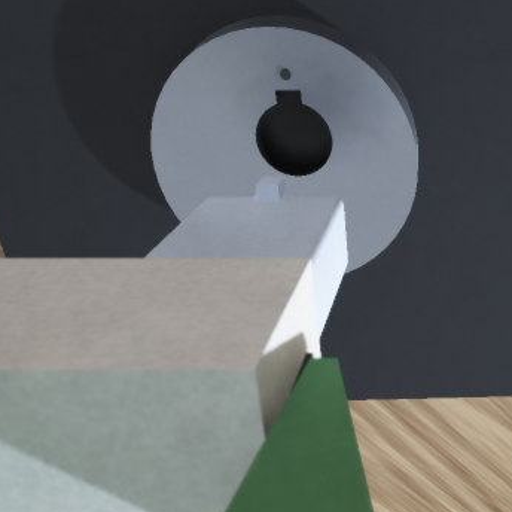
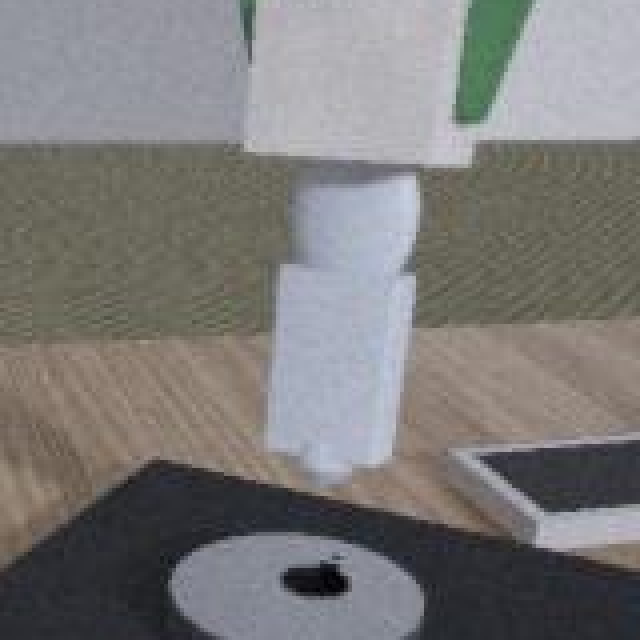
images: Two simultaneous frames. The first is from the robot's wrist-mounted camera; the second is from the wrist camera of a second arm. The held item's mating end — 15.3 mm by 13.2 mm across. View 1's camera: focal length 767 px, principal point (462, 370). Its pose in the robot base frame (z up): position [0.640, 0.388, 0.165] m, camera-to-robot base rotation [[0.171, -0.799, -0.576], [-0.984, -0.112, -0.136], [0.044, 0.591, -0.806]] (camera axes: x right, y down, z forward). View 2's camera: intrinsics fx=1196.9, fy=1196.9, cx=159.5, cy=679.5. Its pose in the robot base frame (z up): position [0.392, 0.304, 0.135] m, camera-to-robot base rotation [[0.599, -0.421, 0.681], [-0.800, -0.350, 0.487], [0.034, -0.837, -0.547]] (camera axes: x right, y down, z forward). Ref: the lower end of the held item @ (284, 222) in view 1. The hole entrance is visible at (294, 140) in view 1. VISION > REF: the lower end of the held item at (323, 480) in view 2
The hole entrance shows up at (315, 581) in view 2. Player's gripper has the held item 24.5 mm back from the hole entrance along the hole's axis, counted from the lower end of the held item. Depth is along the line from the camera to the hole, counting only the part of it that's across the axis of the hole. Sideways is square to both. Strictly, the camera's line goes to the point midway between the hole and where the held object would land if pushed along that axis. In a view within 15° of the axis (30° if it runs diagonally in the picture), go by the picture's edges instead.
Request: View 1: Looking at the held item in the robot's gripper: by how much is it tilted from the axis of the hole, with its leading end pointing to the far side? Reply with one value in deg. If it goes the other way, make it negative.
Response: 6

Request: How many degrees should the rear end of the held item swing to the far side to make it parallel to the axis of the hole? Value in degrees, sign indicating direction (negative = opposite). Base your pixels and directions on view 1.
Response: 6

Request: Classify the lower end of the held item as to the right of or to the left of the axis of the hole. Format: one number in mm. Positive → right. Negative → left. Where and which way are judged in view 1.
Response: 3.2

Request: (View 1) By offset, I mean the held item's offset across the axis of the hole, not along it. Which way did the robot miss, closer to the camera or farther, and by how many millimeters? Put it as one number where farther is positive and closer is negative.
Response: +4.6 mm

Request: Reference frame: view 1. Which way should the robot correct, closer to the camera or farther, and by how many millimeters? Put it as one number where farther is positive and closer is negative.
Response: -4.6 mm

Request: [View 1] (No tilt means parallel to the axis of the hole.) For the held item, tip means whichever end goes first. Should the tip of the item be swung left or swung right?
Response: It should be swung left.

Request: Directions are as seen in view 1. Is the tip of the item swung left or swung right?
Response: It's swung right.

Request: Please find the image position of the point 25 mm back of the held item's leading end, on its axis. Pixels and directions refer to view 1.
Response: (247, 277)

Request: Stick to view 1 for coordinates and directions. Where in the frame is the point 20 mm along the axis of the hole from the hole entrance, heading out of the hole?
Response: (278, 181)

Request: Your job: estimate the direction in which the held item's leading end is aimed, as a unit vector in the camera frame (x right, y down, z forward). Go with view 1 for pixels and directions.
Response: [0.00, -0.48, 0.88]

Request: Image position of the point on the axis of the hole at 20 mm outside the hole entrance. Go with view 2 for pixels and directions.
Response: (326, 491)

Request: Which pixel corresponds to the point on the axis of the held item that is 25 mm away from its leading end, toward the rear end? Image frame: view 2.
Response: (339, 344)

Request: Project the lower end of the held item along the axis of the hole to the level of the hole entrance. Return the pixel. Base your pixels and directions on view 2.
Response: (310, 594)

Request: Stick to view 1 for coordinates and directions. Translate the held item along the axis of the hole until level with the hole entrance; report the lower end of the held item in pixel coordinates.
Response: (302, 167)

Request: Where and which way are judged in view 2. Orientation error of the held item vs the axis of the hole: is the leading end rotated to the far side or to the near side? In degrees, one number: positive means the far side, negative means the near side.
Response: -8
